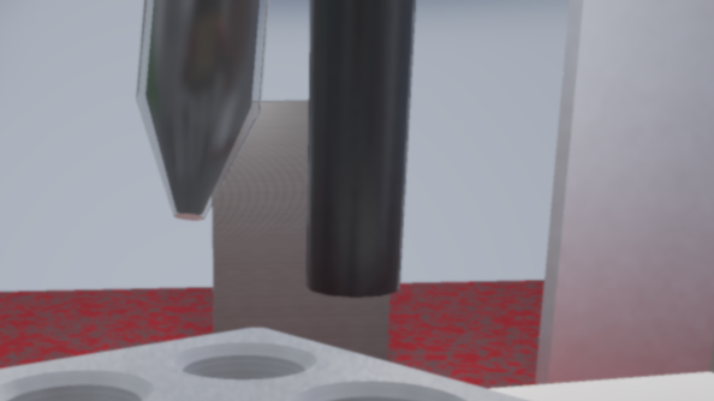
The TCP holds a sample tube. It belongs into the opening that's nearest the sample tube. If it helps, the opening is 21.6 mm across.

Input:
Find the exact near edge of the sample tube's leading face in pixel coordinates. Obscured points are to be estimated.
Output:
(188, 213)
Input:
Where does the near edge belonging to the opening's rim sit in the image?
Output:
(245, 376)
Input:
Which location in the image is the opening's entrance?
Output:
(243, 359)
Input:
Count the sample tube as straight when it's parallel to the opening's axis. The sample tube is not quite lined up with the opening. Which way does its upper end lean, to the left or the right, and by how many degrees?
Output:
To the right, 5°
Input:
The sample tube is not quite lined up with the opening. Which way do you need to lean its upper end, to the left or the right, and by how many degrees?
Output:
To the left, 5°
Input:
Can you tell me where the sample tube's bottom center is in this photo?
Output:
(189, 217)
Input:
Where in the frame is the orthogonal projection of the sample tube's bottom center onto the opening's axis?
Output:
(242, 215)
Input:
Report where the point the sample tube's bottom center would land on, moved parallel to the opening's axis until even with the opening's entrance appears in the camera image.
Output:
(192, 362)
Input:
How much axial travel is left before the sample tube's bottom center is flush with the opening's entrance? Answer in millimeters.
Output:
24.9 mm
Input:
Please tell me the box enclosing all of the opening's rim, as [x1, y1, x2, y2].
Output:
[182, 344, 305, 376]
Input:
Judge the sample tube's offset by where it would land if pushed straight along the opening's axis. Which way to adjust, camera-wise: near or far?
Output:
Far.
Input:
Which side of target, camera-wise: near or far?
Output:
Near.
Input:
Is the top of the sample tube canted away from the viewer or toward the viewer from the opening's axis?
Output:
Away
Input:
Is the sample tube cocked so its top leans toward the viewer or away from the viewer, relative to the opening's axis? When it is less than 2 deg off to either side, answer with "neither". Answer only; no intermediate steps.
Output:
Away
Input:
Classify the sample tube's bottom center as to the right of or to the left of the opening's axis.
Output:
Left
